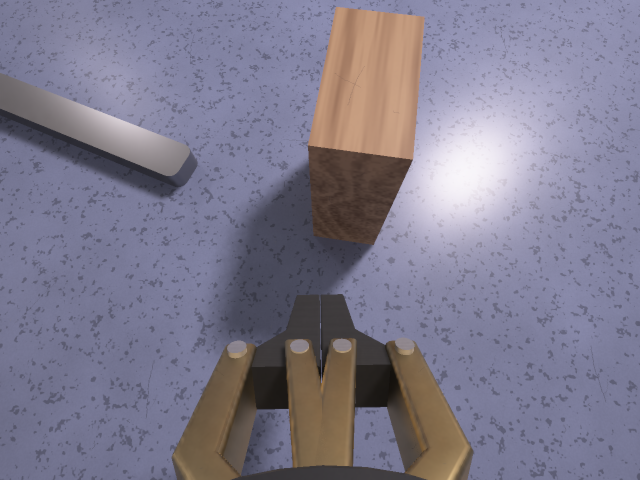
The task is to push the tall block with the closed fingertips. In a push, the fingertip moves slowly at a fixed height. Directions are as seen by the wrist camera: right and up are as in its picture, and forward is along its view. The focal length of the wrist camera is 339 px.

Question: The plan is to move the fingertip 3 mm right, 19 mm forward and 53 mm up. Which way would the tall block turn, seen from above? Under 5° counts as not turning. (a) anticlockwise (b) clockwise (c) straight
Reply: b
